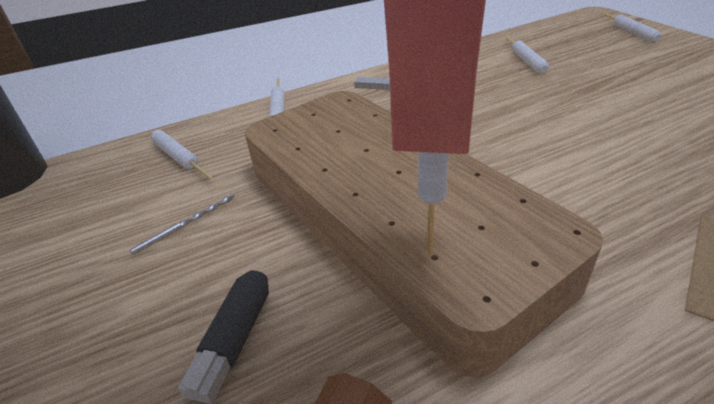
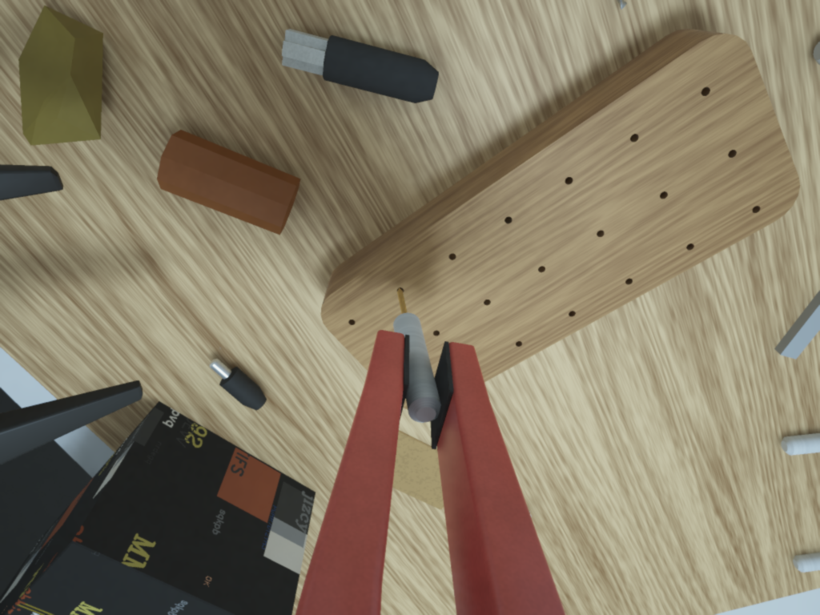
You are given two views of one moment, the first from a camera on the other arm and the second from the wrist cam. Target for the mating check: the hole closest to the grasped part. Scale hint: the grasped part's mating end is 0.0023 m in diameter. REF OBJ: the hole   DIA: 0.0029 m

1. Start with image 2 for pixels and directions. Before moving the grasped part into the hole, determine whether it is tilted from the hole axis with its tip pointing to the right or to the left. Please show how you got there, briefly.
Tip at (399, 288)
50 mm back along its center line: (415, 363)
If it were straight, that would be at (395, 360)
The difference has a component of 19.3 px to the right
At about 3.07 px/mm, that's 19.3 / 3.07 = 6.3 mm
Its tail end leans asin(6.3 / 50) = 7° that way, so its tip points to the left
Answer: left

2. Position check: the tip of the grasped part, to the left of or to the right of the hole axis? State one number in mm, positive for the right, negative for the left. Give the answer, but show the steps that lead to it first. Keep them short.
Tip at (399, 288), hole at (400, 290)
Gap along the axis ≈ 1.9 mm
Pushed straight in, it lands at (399, 286)
Its miss has a component of 1.3 px to the left
Scale that way ≈ 2.45 px/mm
Offset = 1.3 / 2.45 = 0.5 mm
Answer: -0.5

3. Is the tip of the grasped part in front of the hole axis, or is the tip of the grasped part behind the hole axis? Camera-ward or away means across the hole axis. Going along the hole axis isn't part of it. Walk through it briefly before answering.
Image 2: tip at (399, 288), hole at (400, 290)
Image 1: tip at (429, 255), hole at (434, 257)
Let g be the gap along the axis, d the offset away from image 2's camera, and s the offset to the right in image 2
s ≈ -0.5 mm
In image 2 it looks -1.0 mm out along the axis: 0.48 g + 0.88 d = -1.0
In image 1 it looks 0.8 mm out along the axis: 0.69 g + 0.08 d + 0.72 s = 0.8
Solving: g = 1.9 mm, d = -2.2 mm
Answer: in front

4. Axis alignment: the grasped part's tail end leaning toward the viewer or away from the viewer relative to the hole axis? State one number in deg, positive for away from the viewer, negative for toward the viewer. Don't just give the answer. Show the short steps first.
If it were straight, the grasped part would be seen about 28° from end-on
It's seen about 30° from end-on
Its tail end leans 30 - 28 = 2° away from the viewer, so its tip points toward the viewer
Answer: +2
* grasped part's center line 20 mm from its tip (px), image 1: (431, 211)
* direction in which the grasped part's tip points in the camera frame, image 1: [0.05, 0.85, 0.53]
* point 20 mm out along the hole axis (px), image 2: (399, 315)
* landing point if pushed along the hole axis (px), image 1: (429, 258)

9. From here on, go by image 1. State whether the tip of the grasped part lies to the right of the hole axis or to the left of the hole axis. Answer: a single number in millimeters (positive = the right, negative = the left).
-2.1

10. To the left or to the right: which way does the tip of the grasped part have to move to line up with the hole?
right

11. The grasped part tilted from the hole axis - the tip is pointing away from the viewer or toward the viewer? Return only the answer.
toward
